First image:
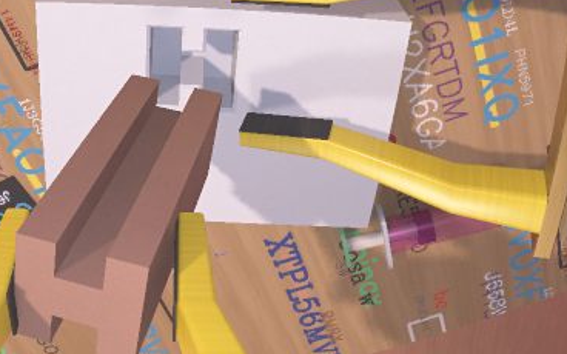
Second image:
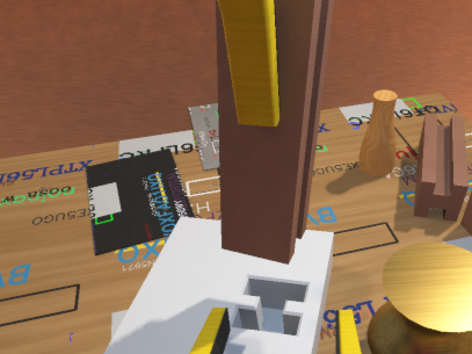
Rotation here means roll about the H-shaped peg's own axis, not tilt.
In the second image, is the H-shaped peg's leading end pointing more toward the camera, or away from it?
away
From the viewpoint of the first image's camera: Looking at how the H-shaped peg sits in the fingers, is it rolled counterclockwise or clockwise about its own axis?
clockwise
